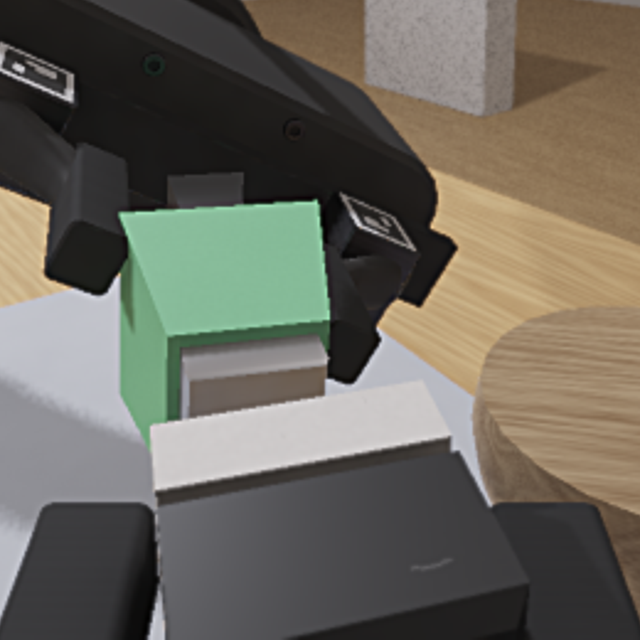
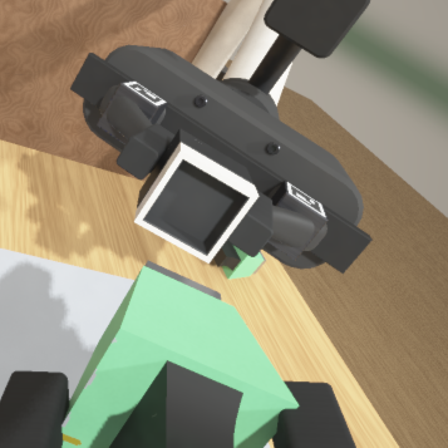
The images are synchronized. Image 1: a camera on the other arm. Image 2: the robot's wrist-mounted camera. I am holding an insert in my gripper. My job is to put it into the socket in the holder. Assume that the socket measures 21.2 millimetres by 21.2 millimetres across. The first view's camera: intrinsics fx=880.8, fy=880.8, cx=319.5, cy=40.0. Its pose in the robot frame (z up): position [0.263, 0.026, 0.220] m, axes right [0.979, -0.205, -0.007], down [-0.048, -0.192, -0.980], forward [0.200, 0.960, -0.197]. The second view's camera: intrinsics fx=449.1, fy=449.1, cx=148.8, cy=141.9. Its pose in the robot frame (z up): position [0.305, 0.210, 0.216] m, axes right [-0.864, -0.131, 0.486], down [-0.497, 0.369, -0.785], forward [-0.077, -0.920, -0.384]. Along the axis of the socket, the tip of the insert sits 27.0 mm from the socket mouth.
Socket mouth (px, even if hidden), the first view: (292, 512)
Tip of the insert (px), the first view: (256, 432)
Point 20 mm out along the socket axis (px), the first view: (256, 377)
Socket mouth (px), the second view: (195, 209)
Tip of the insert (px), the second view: (165, 304)
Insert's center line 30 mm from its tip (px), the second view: (164, 421)
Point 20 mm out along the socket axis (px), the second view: (199, 246)
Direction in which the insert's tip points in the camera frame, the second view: [0.04, -0.33, 0.94]
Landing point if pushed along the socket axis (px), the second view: (167, 244)
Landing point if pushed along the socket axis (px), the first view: (302, 620)
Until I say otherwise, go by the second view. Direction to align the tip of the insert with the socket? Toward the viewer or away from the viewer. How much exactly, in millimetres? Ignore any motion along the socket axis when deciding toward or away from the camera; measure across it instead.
Toward, 11 mm
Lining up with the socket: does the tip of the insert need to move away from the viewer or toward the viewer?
Toward
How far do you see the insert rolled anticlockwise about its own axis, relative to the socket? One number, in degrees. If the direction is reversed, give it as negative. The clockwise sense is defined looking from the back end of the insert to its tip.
4
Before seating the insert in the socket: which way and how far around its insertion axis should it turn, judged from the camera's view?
clockwise 4°
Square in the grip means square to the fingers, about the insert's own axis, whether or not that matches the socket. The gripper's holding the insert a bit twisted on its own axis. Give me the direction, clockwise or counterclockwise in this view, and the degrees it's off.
Clockwise, 27°
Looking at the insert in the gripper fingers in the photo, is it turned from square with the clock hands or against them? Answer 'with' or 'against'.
with
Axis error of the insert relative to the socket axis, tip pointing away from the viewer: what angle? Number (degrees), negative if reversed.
-2
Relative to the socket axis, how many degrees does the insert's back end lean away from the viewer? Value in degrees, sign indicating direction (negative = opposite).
2
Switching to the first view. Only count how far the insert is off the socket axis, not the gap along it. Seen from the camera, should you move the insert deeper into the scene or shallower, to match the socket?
Shallower
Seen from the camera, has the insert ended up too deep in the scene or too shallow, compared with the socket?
Too deep
